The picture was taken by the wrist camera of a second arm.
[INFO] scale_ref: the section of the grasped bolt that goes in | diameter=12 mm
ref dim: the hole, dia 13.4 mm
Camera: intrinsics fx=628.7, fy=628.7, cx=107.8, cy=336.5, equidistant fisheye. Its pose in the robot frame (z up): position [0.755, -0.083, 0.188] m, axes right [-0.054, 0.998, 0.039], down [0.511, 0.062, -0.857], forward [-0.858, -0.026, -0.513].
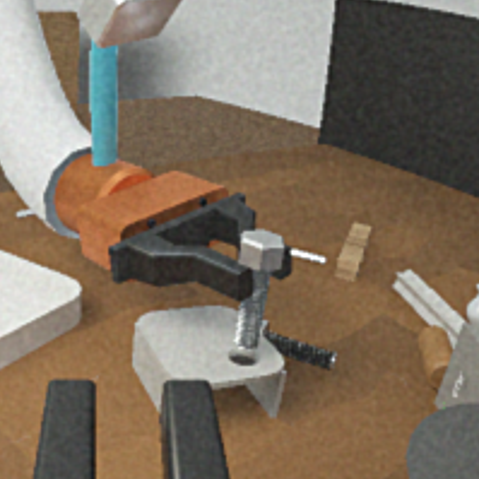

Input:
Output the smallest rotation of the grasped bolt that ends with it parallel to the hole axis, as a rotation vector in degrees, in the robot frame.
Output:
[0, 0, 0]
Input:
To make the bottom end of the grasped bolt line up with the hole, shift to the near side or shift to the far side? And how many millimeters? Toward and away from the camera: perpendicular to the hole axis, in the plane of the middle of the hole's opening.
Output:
Can't tell exactly from this view: probably between 5 mm to the near side and 5 mm to the far side. I'd look again from closer, or from another side.
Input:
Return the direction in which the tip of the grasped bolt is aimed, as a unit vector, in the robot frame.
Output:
[0.00, 0.00, -1.00]
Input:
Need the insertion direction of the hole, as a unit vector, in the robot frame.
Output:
[0.00, 0.00, -1.00]
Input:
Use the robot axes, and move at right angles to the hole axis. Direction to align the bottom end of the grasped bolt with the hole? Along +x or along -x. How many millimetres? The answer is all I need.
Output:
0 mm
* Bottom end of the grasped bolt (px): (245, 344)
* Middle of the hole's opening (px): (243, 356)
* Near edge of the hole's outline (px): (242, 364)
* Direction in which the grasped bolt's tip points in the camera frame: [-0.04, 0.86, 0.51]
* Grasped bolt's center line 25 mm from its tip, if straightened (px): (253, 297)
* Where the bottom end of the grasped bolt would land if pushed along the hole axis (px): (243, 356)
